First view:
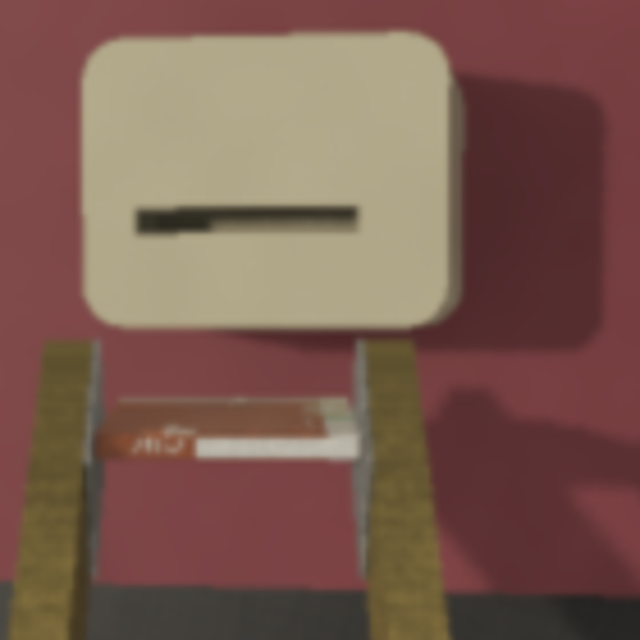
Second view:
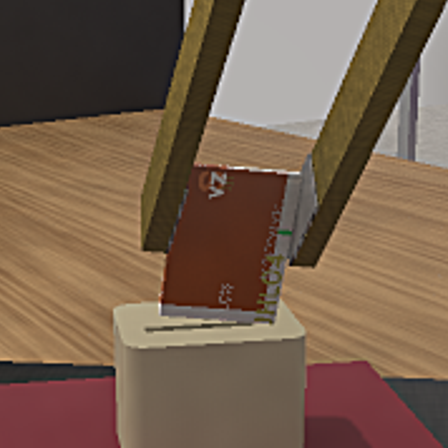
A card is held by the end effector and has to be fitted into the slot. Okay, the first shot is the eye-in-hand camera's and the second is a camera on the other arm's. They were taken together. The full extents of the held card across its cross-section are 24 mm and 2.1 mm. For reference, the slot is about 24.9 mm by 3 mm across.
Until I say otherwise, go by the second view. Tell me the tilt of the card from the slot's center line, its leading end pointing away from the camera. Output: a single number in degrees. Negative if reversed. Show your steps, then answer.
If it were straight, the card would be seen about 71° from end-on
It's seen about 69° from end-on
Its tail end leans 71 - 69 = 2° towards the camera, so its leading end points away from the camera
Final answer: 2
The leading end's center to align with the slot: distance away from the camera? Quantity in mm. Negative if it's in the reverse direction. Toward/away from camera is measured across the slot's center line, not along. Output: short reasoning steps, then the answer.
Leading end at [216, 318], slot at [200, 326]
Gap along the axis ≈ 8.5 mm
Pushed straight in, it lands at [216, 357]
Its miss has a component of 30.9 px towards the camera
Scale that way ≈ 1.56 px/mm
Offset = 30.9 / 1.56 = 19.8 mm
Final answer: 19.8
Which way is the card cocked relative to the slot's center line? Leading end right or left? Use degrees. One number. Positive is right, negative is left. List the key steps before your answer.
Leading end at [216, 318]
30 mm back along its center line: [239, 178]
If it were straight, that would be at [215, 175]
The difference has a component of 24.1 px right
At about 5.17 px/mm, that's 24.1 / 5.17 = 4.7 mm
Its tail end leans asin(4.7 / 30) = 9° that way, so its leading end points left
Final answer: -9
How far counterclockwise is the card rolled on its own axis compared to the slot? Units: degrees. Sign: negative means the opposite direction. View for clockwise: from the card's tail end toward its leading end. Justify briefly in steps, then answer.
Across its leading end, its midline runs from [158, 314] to [273, 322]
Matched to the slot, that would run from [158, 314] to [273, 322]
So it's rolled about 0°
Final answer: 0
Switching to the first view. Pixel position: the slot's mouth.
[245, 220]
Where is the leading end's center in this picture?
[232, 406]
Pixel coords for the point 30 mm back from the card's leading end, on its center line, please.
[227, 445]
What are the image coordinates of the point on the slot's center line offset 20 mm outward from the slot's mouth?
[214, 211]
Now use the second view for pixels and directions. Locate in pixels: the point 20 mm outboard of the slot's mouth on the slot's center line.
[199, 240]
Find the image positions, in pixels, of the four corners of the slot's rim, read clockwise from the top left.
[144, 327], [253, 320], [256, 325], [145, 332]
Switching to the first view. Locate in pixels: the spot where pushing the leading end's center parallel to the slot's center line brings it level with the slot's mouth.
[245, 402]
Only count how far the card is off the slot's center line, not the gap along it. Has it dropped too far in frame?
Yes
